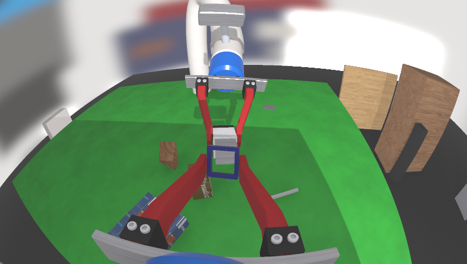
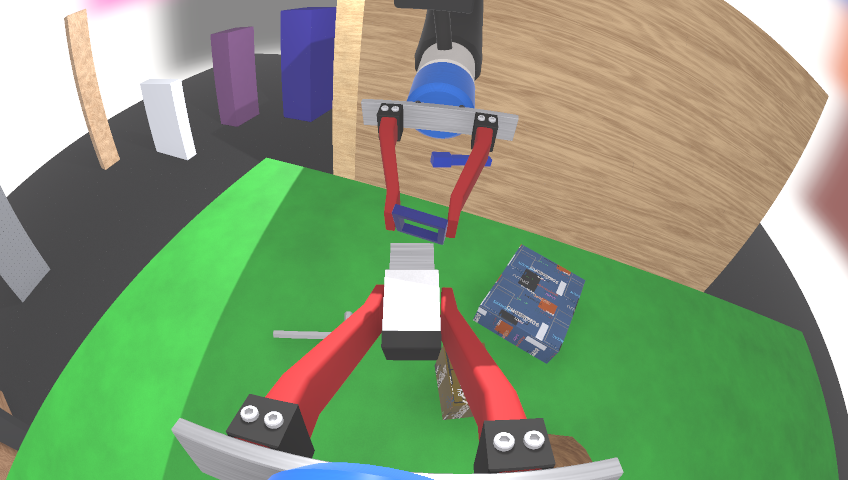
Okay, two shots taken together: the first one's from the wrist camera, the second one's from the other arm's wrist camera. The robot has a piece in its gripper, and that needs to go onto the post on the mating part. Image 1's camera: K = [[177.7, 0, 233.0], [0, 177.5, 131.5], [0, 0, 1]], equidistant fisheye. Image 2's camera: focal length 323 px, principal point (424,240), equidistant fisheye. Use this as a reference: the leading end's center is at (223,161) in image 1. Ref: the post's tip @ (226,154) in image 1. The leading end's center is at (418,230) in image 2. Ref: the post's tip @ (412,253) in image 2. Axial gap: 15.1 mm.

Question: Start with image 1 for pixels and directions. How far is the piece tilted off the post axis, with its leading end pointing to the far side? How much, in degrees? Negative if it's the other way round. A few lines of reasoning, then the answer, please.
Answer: Leading end at (223,161)
10 mm back along its center line: (220,164)
If it were straight, that would be at (224,167)
The difference has a component of 2.9 px to the near side
At about 0.94 px/mm, that's 2.9 / 0.94 = 3.1 mm
Its tail end leans asin(3.1 / 10) = 18° that way, so its leading end points to the far side
=> 18
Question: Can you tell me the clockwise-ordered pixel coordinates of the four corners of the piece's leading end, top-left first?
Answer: (208,144), (240,146), (238,177), (208,174)
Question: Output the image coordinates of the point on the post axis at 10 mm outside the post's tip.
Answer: (227,159)
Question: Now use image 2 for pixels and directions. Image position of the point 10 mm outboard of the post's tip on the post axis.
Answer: (412,238)
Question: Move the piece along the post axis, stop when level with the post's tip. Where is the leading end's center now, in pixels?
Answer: (418,252)
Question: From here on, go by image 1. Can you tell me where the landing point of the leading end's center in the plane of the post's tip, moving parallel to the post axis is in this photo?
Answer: (222,154)
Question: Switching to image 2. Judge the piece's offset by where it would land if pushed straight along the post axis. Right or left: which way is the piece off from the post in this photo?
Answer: It's off to the right.
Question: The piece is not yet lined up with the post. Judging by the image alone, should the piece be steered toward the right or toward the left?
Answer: Toward the left
